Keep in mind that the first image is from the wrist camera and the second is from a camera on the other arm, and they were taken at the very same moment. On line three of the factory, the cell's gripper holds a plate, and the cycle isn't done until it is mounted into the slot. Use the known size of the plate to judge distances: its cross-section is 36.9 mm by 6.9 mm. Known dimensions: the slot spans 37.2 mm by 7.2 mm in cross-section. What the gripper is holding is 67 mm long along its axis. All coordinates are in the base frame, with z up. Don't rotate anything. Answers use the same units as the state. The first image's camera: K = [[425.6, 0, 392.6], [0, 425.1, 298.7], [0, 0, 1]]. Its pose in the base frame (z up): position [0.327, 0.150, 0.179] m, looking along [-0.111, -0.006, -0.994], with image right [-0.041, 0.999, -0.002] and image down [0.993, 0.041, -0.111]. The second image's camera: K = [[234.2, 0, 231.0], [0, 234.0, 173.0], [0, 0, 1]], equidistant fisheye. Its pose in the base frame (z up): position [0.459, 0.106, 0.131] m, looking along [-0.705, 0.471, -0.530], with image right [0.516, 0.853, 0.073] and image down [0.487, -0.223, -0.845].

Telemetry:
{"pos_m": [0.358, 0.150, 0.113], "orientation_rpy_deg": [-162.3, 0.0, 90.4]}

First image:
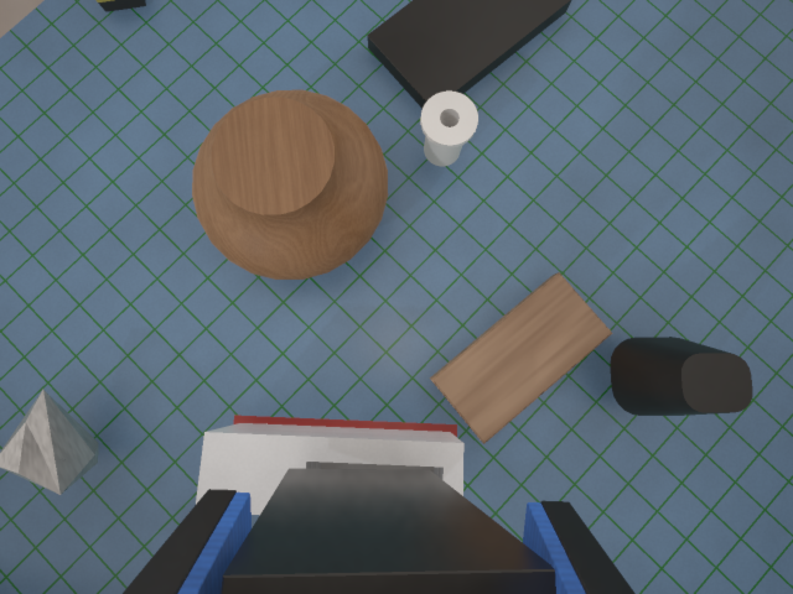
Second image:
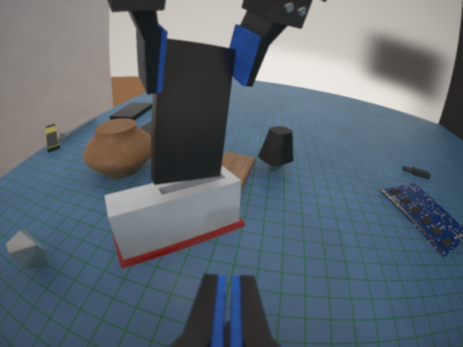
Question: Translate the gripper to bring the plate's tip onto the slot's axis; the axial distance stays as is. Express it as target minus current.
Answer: [0.000, 0.004, 0.000]

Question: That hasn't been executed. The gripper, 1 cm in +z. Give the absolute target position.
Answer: [0.358, 0.150, 0.123]
